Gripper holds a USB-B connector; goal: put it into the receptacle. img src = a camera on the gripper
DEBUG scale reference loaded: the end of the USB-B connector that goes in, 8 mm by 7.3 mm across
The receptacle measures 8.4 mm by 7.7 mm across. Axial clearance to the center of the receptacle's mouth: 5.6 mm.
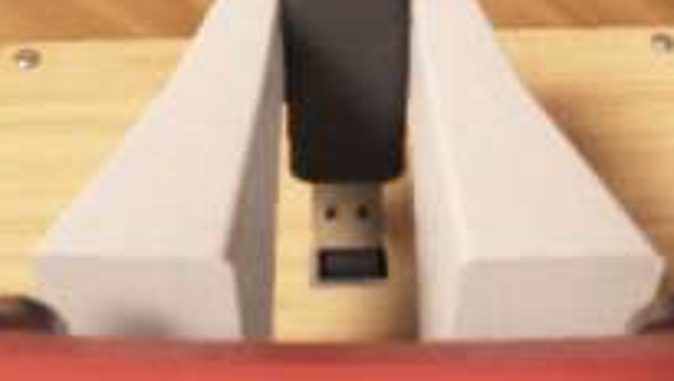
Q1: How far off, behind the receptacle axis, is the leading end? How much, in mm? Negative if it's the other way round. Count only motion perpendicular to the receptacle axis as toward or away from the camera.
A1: -0.3
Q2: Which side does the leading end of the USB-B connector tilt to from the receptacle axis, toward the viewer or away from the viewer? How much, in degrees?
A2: Toward, 2 degrees
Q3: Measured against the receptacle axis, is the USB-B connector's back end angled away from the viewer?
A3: Yes
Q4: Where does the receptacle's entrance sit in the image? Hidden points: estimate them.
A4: [352, 256]
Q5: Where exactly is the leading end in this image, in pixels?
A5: [347, 226]
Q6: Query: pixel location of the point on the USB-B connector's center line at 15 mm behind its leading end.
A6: [346, 127]
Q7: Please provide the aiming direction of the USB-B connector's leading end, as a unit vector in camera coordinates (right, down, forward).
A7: [-0.01, 0.81, 0.59]
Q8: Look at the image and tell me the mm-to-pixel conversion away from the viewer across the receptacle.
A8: 6.2
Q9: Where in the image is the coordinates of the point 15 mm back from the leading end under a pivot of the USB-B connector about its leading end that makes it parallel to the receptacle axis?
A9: [347, 131]
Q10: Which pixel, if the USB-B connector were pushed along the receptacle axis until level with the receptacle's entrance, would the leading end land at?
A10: [347, 257]
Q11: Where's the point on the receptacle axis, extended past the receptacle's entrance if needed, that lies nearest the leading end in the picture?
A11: [352, 224]
